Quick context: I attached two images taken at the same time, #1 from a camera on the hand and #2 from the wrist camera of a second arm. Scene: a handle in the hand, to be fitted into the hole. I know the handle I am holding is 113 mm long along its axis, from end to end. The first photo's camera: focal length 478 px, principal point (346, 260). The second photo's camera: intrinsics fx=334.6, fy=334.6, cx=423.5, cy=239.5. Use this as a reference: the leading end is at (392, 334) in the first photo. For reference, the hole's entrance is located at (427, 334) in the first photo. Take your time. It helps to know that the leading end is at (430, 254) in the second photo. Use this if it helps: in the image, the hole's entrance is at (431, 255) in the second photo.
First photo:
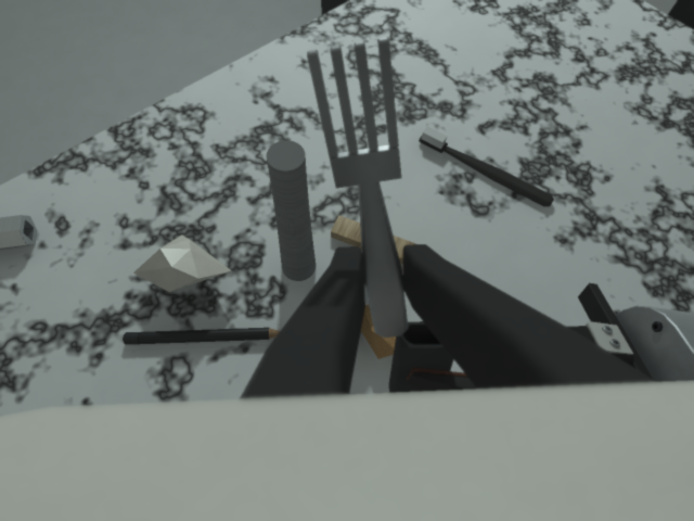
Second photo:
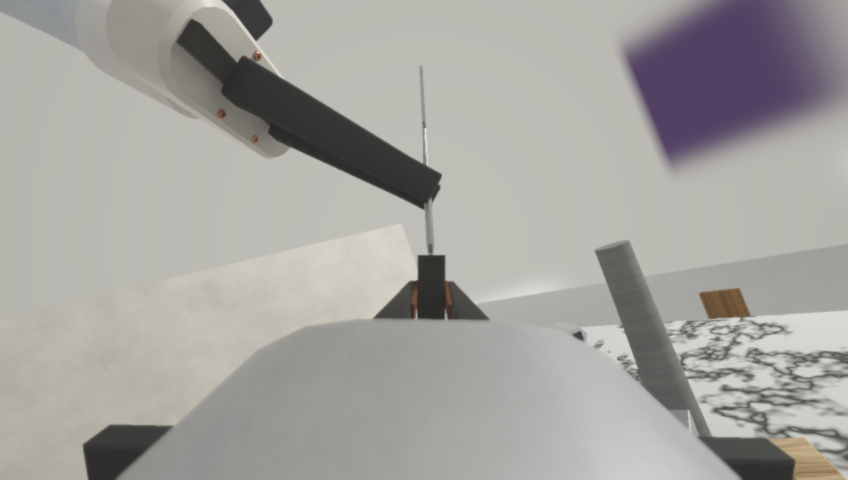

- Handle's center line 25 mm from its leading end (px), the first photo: (385, 294)
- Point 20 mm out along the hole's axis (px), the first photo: (434, 299)
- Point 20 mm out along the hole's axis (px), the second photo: (431, 215)
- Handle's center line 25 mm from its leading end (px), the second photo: (428, 210)
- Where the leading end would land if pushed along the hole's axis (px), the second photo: (430, 255)
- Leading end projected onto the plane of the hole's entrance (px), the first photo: (391, 335)
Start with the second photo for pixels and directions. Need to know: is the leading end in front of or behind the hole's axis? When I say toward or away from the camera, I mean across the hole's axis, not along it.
Behind
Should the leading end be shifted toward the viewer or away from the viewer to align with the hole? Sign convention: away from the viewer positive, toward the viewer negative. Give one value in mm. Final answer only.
-14.2
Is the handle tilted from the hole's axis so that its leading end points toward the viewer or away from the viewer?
Toward
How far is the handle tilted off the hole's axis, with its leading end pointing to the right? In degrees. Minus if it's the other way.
3
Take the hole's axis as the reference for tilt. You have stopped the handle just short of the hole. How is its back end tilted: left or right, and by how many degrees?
Left, 3°
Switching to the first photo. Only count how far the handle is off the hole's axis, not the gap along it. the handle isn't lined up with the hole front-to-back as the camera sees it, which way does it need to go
back, away from the camera
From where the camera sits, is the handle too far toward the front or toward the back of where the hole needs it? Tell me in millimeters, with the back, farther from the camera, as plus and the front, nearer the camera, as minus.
-4.3 mm
